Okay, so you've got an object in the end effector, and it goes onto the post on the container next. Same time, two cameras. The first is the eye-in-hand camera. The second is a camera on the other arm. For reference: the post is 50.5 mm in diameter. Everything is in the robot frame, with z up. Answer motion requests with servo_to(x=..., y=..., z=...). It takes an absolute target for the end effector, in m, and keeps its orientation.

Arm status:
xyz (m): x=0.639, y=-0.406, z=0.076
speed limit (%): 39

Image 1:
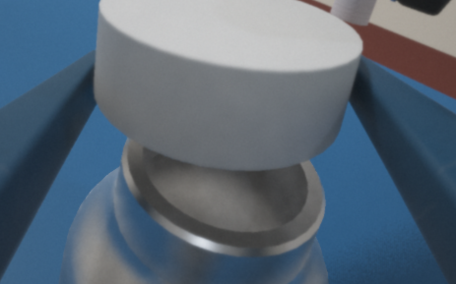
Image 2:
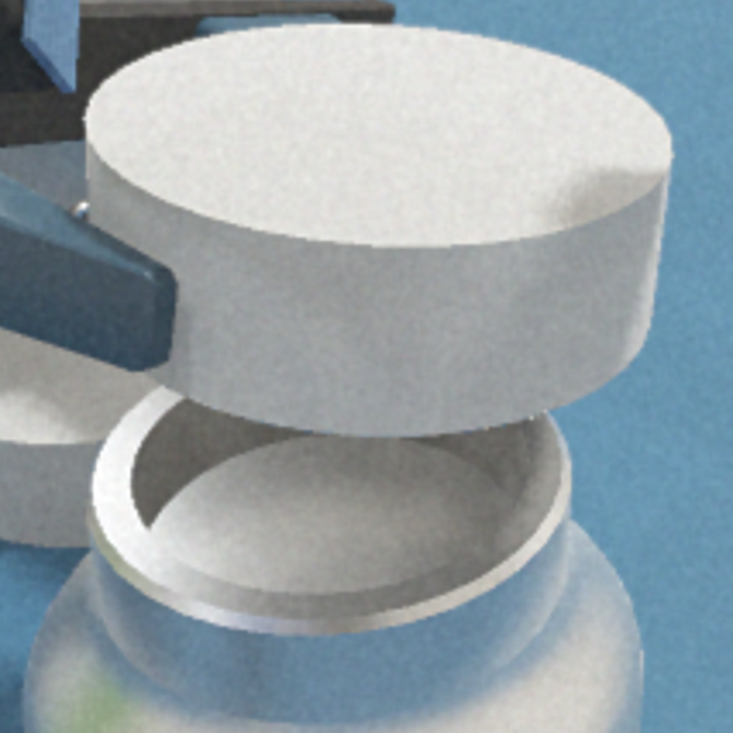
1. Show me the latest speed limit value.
39%
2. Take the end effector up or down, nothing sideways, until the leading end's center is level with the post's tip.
servo_to(x=0.639, y=-0.406, z=0.057)
